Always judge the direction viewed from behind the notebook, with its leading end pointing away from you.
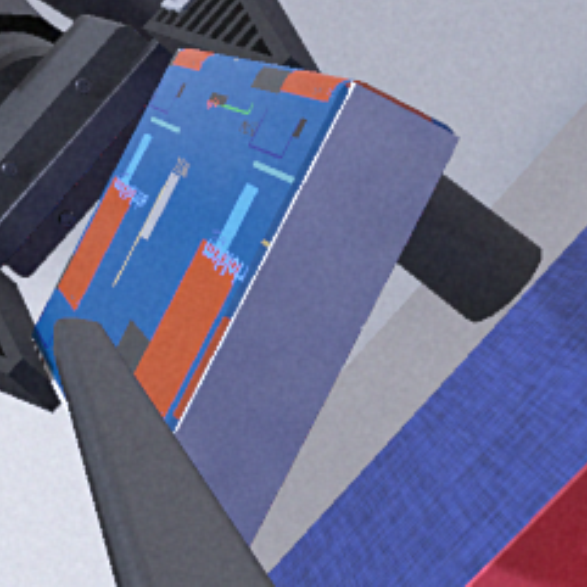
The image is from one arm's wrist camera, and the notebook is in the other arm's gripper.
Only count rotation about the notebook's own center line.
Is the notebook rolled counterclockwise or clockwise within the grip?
clockwise
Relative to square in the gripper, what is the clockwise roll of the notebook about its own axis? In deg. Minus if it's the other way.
+14
